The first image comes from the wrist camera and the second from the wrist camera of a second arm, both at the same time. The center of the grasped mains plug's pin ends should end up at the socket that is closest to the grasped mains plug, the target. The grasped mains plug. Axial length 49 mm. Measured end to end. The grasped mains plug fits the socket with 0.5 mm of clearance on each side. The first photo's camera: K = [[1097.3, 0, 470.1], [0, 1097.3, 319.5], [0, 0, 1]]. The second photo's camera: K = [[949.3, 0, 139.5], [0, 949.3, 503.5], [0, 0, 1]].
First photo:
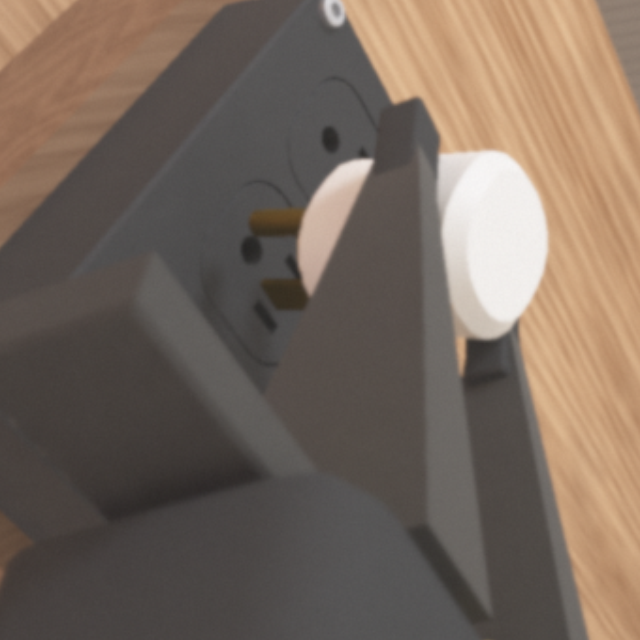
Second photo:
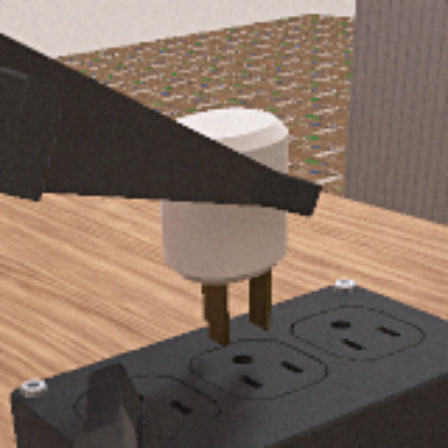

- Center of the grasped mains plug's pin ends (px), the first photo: [272, 248]
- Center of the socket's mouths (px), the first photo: [267, 273]
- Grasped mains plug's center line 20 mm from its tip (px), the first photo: [361, 247]
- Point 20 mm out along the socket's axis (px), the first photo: [352, 268]
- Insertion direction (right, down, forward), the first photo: [-0.85, 0.03, 0.53]
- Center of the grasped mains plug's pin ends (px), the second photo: [227, 327]
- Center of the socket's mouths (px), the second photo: [257, 367]
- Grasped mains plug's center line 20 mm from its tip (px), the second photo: [225, 250]
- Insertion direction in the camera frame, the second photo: [0.05, 0.83, 0.56]
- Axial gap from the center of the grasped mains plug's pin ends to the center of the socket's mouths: 8.7 mm
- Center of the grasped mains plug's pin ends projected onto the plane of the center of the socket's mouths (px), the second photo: [227, 359]
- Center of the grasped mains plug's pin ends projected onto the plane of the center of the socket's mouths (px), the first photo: [236, 251]
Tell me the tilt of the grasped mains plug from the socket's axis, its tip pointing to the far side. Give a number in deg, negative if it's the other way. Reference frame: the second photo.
+2.7
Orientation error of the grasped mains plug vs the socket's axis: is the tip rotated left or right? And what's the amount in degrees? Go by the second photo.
1.2 degrees right
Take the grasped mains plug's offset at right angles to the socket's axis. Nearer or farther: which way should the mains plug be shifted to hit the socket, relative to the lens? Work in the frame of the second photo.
Nearer
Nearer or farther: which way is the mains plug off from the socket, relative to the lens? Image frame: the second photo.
Farther
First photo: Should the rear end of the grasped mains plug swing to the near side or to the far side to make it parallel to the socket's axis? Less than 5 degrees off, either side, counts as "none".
none
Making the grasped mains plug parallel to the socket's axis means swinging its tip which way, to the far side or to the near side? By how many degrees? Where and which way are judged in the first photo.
1.2 degrees to the near side
